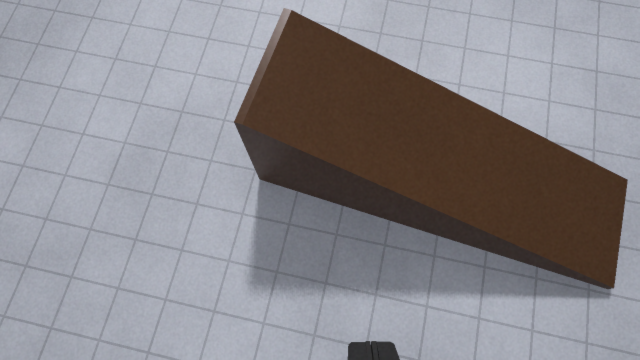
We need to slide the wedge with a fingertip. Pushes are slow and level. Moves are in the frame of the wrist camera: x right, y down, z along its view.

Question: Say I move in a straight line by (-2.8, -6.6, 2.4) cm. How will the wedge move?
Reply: It slides, and turns clockwise by about 25° (seen from above).
